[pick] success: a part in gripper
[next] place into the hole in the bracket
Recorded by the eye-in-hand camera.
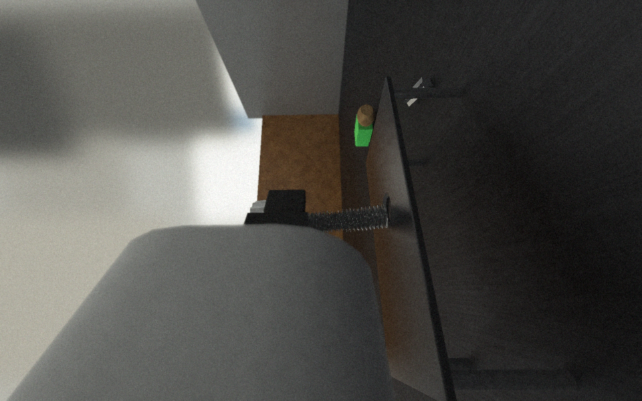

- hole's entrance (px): (386, 209)
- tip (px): (386, 216)
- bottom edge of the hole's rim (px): (386, 222)
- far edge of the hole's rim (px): (383, 209)
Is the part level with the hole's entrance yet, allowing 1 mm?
yes
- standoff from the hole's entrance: 0.8 mm
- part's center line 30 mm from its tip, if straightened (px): (324, 216)
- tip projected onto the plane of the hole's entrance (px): (387, 216)
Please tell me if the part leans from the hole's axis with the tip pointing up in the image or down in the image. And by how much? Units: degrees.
up, 5°
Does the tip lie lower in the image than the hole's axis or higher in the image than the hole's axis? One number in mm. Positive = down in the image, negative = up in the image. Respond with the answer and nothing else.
+3.4
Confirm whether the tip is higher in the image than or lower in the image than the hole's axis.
lower
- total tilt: 7°
